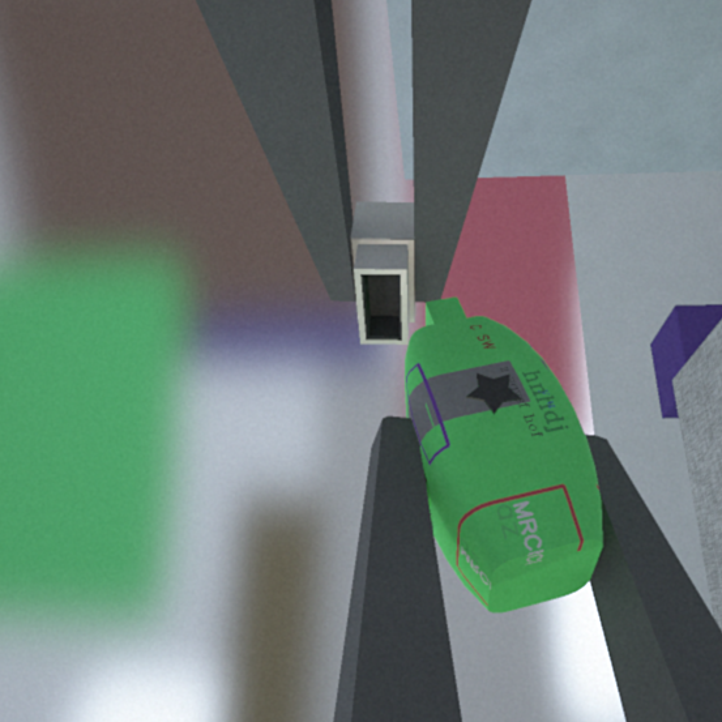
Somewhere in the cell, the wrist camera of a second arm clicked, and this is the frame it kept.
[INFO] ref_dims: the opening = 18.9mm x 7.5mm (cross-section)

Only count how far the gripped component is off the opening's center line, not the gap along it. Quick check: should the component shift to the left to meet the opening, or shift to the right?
It should shift to the left.
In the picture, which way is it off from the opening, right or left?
right
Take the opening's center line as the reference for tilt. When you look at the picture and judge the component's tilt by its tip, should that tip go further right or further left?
The tip should go further right.
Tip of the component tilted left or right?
Left
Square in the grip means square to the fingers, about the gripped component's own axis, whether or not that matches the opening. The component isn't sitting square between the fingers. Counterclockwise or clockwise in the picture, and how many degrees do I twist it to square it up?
Clockwise, 17.1°
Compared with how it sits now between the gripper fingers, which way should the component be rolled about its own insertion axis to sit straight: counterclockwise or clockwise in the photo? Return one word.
clockwise
